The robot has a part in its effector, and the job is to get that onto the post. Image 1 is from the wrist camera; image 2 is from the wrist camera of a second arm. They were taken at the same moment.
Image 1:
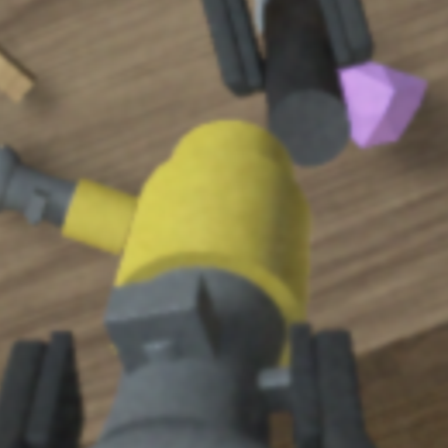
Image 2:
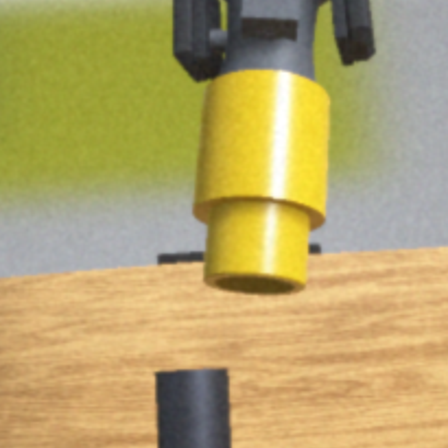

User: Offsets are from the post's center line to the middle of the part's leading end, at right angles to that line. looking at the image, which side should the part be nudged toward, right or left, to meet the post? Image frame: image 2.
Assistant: left
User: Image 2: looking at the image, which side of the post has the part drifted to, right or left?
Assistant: right
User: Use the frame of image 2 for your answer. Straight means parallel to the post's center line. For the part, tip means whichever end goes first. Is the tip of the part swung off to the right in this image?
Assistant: No.
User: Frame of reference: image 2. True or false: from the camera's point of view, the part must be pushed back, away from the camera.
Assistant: True
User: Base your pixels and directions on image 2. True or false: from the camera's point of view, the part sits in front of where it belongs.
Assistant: True
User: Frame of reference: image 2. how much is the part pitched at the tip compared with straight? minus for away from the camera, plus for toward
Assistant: +3.8°
